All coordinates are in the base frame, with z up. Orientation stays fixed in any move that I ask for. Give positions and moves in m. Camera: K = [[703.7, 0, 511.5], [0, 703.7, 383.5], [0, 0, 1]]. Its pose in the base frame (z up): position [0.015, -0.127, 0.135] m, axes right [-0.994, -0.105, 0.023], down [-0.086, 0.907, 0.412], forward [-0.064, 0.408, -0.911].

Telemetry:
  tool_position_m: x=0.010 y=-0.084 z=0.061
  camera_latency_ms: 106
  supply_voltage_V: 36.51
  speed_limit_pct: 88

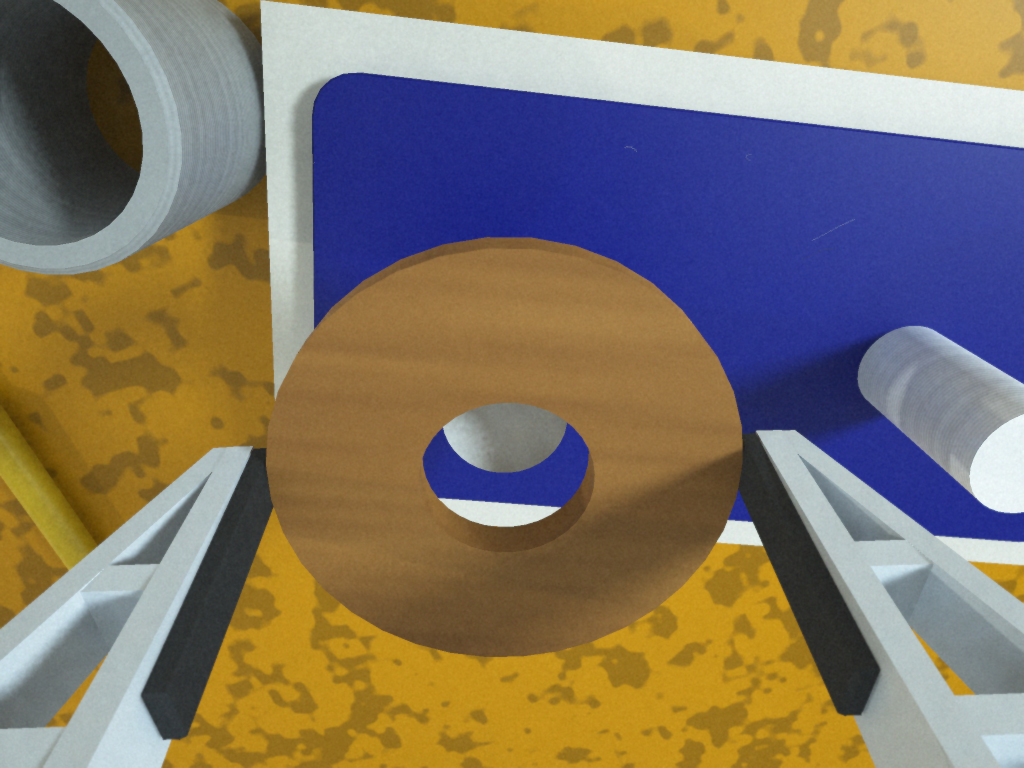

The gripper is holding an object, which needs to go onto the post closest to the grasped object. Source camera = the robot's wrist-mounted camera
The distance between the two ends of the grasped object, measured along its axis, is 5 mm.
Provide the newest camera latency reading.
106 ms
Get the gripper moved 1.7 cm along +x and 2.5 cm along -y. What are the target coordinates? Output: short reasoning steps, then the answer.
Now at x=0.010 y=-0.084 z=0.061
Move by x=0.017 y=-0.025 z=0.000
x: 0.010 + 0.017 = 0.027
y: -0.084 - 0.025 = -0.109
z: 0.061 + 0.000 = 0.061
=> x=0.027 y=-0.109 z=0.061
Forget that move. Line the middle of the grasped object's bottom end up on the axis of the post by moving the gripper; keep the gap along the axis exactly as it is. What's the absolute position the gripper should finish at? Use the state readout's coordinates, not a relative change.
x=0.010 y=-0.086 z=0.061
